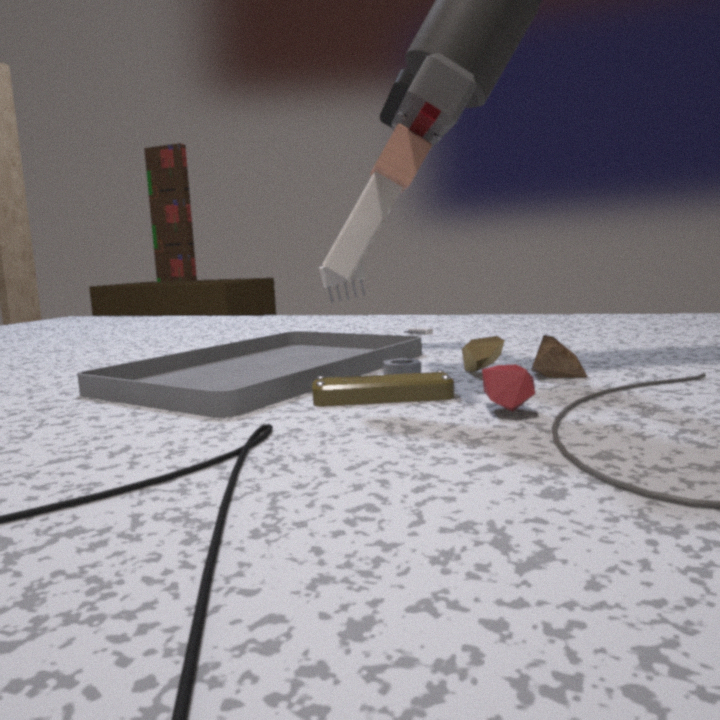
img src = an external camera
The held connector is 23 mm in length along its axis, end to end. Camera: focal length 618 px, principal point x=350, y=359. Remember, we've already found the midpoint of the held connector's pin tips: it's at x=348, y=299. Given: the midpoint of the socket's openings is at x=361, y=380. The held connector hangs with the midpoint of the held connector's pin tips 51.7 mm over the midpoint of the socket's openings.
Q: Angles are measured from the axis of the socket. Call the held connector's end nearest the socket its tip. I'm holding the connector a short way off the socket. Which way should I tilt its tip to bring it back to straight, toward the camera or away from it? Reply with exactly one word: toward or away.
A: toward

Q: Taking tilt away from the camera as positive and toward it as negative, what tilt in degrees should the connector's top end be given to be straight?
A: +5°

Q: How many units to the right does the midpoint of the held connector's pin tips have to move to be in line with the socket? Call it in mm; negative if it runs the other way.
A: 6

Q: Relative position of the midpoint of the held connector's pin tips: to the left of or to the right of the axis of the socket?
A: left

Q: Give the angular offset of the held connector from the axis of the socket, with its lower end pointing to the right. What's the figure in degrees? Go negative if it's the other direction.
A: 10

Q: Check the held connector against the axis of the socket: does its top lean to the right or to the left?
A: left

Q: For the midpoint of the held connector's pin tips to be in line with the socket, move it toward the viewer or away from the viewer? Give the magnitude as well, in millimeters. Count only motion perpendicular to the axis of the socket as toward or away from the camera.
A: Unclear from this view: probably between 2 mm toward and 12 mm away. I'd look again from closer, or from another side.

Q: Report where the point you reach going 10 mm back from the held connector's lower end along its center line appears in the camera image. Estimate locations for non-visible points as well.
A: x=344, y=283

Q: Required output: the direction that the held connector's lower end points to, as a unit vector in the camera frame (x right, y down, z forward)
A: [0.22, 0.94, 0.25]

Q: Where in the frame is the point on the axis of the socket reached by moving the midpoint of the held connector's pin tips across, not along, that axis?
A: x=358, y=298

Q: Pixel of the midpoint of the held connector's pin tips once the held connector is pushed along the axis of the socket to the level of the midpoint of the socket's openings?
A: x=352, y=380
